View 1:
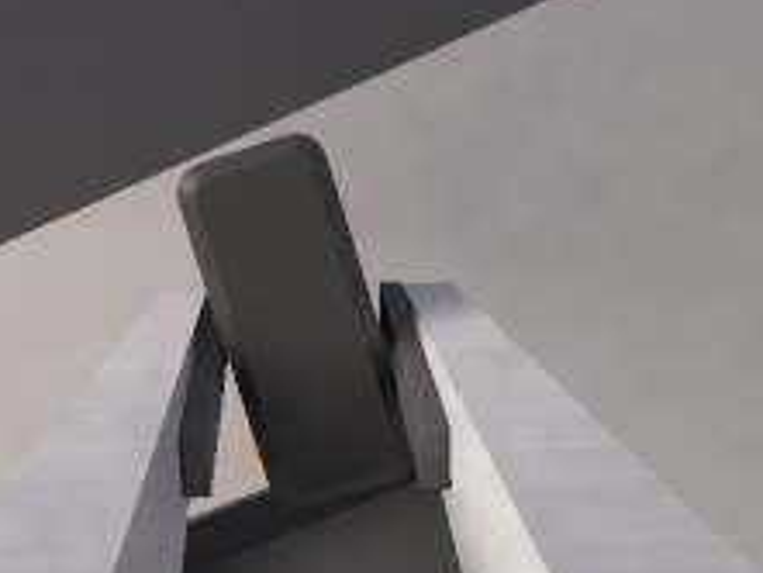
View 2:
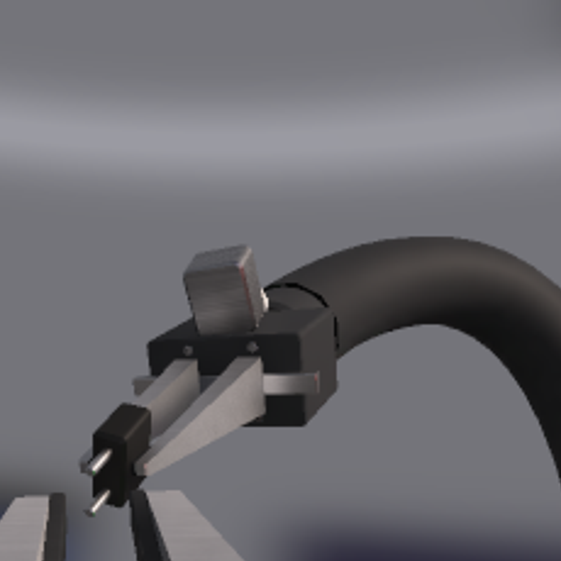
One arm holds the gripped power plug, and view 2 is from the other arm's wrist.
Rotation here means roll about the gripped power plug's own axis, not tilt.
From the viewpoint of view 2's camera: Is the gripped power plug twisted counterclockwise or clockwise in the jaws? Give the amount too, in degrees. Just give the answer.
15° clockwise
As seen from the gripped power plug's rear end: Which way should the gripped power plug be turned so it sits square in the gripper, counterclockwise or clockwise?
clockwise
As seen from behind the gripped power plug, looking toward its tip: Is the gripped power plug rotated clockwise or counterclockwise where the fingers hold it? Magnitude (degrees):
15° counterclockwise
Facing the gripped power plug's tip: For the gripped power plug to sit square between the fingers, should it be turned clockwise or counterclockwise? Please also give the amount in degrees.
15° counterclockwise
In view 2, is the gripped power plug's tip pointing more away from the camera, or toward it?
toward
